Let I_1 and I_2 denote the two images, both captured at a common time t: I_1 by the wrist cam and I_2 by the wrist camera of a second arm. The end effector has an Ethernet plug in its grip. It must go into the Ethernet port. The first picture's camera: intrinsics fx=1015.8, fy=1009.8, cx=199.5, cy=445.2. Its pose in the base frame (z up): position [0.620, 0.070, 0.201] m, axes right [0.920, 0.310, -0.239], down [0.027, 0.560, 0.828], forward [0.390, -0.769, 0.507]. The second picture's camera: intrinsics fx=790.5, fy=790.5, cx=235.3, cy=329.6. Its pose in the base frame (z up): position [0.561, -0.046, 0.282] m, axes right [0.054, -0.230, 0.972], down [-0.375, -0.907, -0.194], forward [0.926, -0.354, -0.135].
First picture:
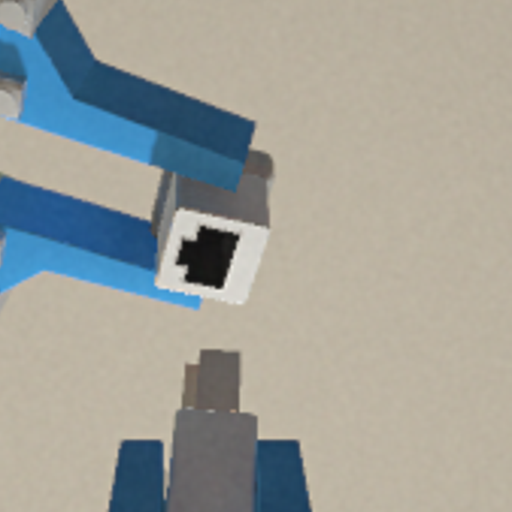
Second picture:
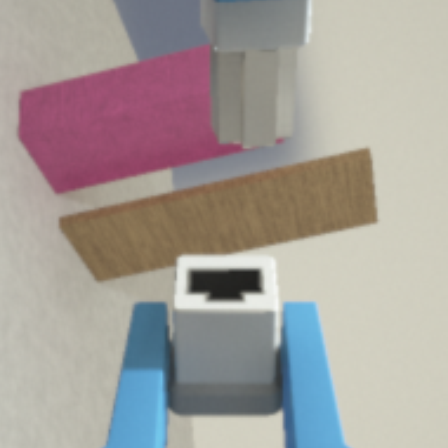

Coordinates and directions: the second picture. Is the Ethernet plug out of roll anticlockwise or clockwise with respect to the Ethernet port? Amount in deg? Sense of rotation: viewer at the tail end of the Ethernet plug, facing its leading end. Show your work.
Across its leading end, its midline runs from (214,135) to (287,128)
Matched to the Ethernet port, that would run from (214,131) to (288,131)
So it's rolled about 12° anticlockwise
Final answer: anticlockwise, 12°
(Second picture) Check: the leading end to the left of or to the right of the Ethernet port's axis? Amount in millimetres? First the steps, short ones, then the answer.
Leading end at (251,131), Ethernet port at (225,281)
Gap along the axis ≈ 26.5 mm
Pushed straight in, it lands at (248,273)
Its miss has a component of 23.5 px to the right
Scale that way ≈ 5.7 px/mm
Offset = 23.5 / 5.7 = 4.1 mm
Final answer: right, 4.1 mm
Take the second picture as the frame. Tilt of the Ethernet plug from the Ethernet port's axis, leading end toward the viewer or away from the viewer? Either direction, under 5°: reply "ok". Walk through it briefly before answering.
If it were straight, the Ethernet plug would be seen about 67° from end-on
It's seen about 64° from end-on
Its tail end leans 67 - 64 = 3° toward the viewer, so its leading end points away from the viewer
Final answer: ok
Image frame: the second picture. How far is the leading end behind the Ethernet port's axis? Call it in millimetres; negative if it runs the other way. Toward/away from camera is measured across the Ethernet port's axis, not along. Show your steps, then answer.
The second picture: leading end at (251,131), Ethernet port at (225,281)
The first picture: leading end at (218,376), Ethernet port at (211,258)
Let g be the gap along the axis, d the offset away from the second picture's camera, and s the offset to the right in the second picture
s ≈ 4.1 mm
In the second picture it looks 23.3 mm out along the axis: 0.83 g + 0.55 d - 0.01 s = 23.3
In the first picture it looks 1.2 mm across the axis (right is positive): 0.96 d - 0.27 s = 1.2
Solving: g = 26.5 mm, d = 2.4 mm
Final answer: 2.4
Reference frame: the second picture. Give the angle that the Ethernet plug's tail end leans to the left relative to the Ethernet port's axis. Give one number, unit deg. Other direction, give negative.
0
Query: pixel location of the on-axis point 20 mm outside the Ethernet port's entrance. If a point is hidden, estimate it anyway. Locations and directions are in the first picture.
(211,329)
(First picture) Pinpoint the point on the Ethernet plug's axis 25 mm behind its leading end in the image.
(211,489)
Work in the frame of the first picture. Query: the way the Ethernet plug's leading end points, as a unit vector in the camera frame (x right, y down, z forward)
[0.05, -0.71, 0.70]
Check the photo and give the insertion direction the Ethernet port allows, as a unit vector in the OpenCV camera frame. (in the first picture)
[0.01, -0.72, 0.70]
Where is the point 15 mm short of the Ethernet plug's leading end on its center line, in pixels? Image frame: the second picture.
(253,35)
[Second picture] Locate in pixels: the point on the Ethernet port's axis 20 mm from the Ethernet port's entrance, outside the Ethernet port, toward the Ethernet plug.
(224,176)
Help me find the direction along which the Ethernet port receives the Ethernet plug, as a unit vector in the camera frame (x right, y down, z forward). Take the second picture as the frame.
[-0.01, 0.80, 0.60]
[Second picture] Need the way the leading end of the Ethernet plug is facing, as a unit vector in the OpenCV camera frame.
[-0.01, 0.77, 0.64]
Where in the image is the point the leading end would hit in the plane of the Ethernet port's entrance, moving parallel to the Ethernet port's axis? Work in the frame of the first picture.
(217,279)
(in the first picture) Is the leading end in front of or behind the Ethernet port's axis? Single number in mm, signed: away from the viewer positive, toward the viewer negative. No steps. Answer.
4.6
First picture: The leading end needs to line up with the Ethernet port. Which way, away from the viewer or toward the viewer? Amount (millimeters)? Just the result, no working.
toward, 4.6 mm
